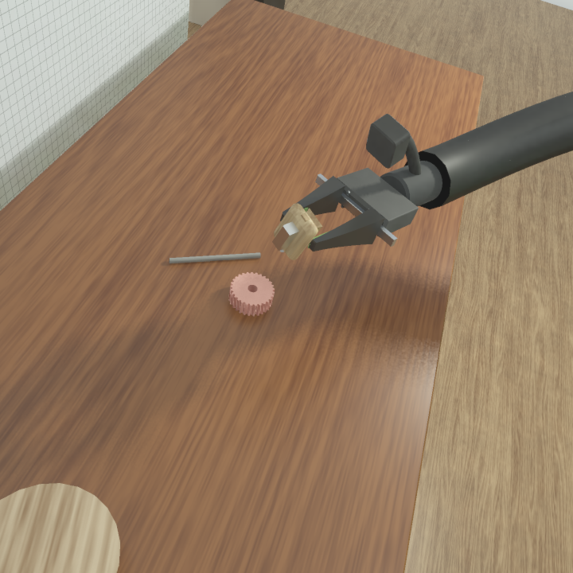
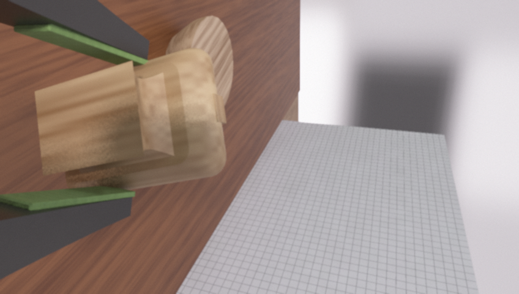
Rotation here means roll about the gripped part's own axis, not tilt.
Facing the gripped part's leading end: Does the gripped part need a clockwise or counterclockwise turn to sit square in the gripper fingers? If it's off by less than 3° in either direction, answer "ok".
Counterclockwise
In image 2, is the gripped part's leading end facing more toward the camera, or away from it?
Away
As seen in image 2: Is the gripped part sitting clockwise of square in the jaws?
No
